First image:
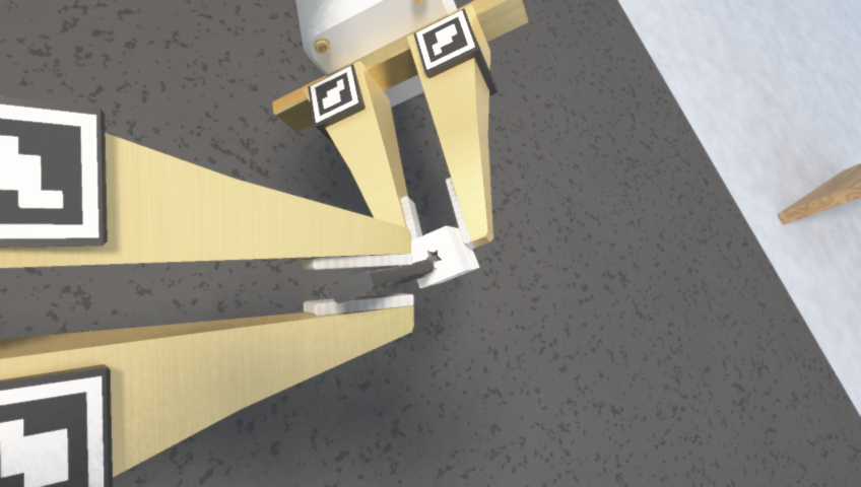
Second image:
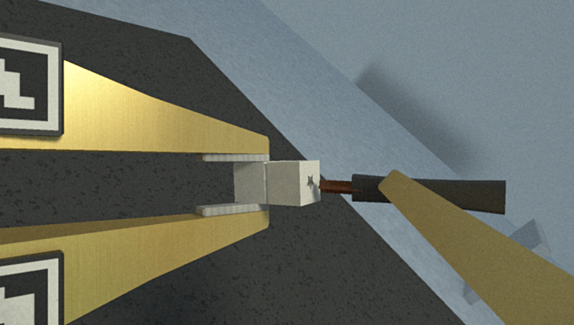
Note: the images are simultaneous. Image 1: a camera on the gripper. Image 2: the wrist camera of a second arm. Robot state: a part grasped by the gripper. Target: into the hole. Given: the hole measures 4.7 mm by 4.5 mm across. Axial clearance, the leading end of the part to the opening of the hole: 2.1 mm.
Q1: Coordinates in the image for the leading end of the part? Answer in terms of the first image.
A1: (429, 267)
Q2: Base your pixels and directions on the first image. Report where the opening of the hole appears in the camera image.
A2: (433, 257)
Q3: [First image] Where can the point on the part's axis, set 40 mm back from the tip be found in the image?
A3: (361, 285)
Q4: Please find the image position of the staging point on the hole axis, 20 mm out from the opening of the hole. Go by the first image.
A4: (408, 259)
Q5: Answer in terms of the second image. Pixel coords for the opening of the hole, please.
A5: (310, 182)
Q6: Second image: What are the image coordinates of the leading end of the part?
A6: (320, 185)
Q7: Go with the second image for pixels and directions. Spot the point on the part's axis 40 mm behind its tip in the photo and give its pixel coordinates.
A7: (485, 196)
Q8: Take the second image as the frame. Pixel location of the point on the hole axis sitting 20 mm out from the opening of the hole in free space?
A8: (381, 183)
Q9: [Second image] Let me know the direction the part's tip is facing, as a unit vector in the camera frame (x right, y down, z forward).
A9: [-0.86, -0.03, 0.51]
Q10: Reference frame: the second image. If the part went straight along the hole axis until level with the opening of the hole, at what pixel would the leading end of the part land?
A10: (313, 185)
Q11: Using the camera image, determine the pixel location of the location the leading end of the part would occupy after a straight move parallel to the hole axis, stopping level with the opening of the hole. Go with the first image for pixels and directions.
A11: (432, 266)
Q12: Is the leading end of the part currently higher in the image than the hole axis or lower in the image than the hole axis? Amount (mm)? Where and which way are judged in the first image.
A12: lower, 2 mm
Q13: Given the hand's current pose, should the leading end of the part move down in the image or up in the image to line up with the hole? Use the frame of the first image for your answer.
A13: up
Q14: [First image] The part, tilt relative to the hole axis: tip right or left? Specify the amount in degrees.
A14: right, 2°
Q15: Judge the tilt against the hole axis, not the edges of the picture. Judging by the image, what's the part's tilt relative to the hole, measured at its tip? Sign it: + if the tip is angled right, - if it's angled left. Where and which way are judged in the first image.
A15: 2°
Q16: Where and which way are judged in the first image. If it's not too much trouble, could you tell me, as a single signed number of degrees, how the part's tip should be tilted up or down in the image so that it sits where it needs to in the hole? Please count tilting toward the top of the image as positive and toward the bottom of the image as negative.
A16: -2°
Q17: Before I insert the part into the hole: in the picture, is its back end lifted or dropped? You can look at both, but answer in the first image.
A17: Dropped
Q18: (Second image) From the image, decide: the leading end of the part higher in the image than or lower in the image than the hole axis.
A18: lower
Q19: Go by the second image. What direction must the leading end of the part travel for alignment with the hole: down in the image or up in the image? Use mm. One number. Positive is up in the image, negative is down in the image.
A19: 1
